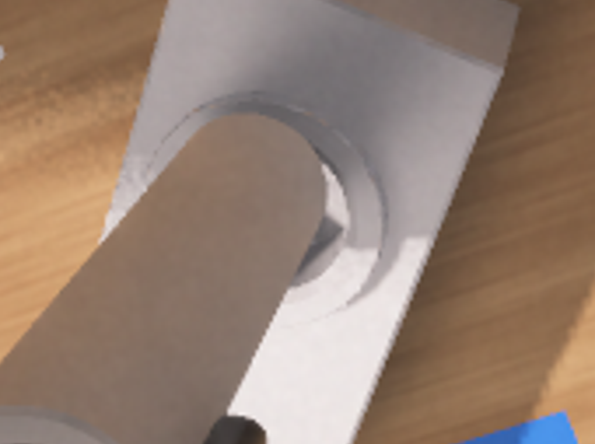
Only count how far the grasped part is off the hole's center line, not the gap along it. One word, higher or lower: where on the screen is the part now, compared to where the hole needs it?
higher

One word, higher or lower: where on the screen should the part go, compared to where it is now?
lower

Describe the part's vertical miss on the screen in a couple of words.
Too far up
